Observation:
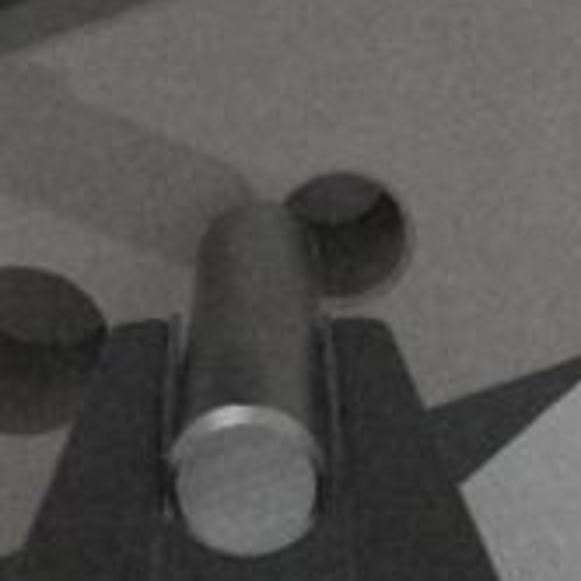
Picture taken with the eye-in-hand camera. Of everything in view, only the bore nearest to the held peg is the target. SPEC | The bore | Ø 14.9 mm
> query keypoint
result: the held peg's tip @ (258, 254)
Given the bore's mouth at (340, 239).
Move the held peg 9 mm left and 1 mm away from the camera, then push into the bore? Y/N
No. That move goes the wrong way. Move the held peg 9 mm right and 1 mm away from the camera. Then guide it straight in.
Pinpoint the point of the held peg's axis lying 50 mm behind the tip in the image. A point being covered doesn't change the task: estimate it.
(246, 472)
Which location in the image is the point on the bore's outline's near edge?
(336, 176)
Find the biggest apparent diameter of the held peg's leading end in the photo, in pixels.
101 px
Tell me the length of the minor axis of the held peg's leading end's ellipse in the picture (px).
95 px
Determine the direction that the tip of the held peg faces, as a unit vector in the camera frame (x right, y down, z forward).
[0.01, -0.22, 0.97]
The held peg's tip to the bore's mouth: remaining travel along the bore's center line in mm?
5 mm
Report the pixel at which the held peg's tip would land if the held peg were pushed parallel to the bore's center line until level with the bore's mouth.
(258, 237)
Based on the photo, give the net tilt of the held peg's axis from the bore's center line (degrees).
2 deg
